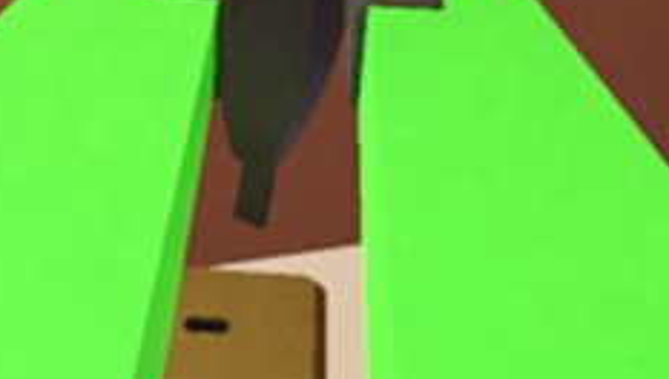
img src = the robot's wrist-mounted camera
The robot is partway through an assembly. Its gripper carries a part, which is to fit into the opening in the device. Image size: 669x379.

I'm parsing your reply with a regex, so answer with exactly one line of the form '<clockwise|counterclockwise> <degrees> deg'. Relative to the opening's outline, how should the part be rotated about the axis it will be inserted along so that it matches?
counterclockwise 26 deg

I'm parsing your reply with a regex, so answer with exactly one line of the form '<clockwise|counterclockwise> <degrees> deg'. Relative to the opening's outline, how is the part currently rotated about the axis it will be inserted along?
clockwise 26 deg

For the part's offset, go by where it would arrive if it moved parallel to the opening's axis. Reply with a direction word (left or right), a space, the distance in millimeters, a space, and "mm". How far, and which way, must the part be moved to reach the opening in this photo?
left 4 mm

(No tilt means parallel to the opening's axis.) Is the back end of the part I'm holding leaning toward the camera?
No.

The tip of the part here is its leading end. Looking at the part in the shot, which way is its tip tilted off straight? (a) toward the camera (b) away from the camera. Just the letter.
a

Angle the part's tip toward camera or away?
away

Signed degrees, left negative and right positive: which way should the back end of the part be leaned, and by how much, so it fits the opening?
-4°

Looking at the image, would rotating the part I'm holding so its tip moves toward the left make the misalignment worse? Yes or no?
Yes

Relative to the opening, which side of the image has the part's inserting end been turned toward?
Left

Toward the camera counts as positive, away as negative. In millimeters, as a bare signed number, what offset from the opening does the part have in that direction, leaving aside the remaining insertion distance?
-5
